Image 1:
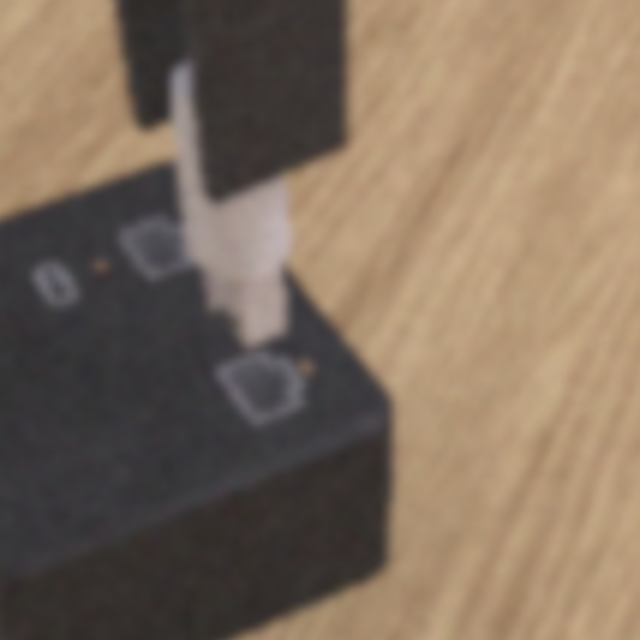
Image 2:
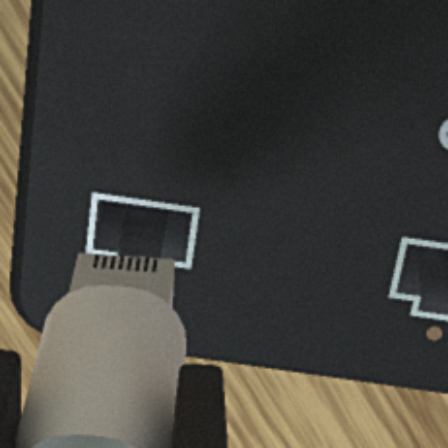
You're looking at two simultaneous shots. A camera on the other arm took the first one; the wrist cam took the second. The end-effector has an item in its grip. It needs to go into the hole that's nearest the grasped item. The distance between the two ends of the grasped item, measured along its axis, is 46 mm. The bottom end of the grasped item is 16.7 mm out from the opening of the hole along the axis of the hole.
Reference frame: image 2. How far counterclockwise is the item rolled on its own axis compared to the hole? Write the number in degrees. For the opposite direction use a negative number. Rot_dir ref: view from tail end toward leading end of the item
4

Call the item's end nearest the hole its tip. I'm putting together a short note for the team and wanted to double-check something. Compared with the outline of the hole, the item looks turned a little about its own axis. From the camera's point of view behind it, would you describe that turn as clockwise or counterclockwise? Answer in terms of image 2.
Counterclockwise

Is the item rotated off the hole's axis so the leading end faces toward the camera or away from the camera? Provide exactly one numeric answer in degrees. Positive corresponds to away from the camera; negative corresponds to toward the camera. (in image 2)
2

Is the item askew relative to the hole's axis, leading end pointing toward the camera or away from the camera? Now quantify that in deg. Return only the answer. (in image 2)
Away, 2°

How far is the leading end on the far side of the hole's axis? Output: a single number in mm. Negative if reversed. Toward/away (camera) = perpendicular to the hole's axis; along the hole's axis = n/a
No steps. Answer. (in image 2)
-1.8

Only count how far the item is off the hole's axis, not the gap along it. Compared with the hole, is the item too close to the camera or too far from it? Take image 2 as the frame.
Too close
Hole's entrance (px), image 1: (259, 387)
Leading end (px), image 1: (246, 318)
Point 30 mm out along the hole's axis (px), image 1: (251, 247)
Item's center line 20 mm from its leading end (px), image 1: (236, 221)
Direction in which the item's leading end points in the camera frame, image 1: [0.00, 0.71, 0.70]
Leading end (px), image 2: (126, 279)
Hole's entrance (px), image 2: (142, 231)
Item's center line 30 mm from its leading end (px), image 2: (102, 408)
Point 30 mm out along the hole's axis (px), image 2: (119, 350)
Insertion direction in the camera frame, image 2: [0.07, -0.57, 0.82]
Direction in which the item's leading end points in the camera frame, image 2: [0.06, -0.54, 0.84]
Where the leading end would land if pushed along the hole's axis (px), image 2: (138, 217)
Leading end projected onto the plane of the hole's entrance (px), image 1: (251, 393)

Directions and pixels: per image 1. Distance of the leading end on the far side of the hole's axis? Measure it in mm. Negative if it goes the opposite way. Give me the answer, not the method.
-1.4

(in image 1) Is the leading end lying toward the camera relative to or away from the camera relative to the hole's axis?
Toward
